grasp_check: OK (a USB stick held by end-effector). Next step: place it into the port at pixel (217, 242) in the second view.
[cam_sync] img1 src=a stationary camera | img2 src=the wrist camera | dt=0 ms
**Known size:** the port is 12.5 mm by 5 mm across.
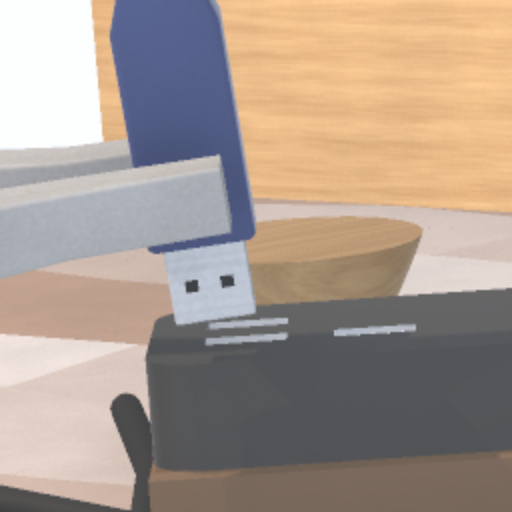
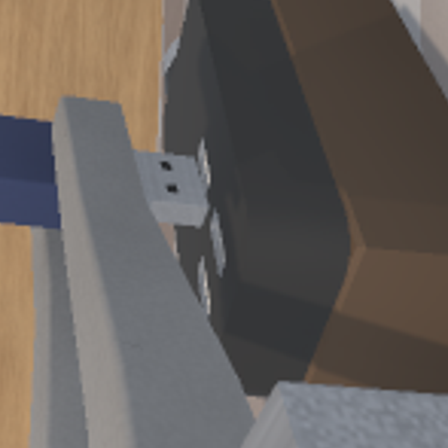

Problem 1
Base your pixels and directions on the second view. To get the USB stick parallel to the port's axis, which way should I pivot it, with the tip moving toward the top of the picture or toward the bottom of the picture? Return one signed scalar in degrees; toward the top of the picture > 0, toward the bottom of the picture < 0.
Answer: +1

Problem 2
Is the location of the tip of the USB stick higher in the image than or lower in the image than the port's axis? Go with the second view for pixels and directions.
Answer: Higher

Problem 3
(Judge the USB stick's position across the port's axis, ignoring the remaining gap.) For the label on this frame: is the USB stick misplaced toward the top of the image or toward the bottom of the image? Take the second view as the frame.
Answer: Top

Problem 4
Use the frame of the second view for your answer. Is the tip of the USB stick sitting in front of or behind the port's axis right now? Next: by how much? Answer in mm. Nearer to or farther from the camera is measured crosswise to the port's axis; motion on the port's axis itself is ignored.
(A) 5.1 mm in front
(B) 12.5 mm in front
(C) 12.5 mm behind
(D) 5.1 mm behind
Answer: B

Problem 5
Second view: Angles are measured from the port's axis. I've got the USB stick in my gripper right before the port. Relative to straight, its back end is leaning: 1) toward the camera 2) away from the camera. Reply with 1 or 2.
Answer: 1

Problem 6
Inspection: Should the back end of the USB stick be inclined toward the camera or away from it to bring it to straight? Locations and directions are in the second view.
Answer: The back end should be inclined 8° away from the camera.
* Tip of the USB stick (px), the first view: [216, 315]
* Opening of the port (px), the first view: [245, 339]
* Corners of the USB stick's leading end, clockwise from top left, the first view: [177, 317], [256, 305], [256, 314], [176, 326]
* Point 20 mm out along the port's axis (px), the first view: [235, 209]
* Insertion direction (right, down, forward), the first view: [0.07, 0.97, 0.23]
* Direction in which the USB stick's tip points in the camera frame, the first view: [0.15, 0.93, 0.33]
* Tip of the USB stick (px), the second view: [198, 191]
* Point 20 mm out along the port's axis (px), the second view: [104, 232]
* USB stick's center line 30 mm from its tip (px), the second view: [18, 169]
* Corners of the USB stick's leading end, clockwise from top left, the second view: [195, 156], [210, 207], [201, 227], [187, 176]
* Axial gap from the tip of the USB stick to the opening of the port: 6.7 mm
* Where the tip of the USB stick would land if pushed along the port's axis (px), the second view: [238, 195]
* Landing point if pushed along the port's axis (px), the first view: [219, 359]

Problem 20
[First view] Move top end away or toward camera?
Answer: away

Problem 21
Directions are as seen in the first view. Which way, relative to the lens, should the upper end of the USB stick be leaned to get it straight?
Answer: Away from the lens
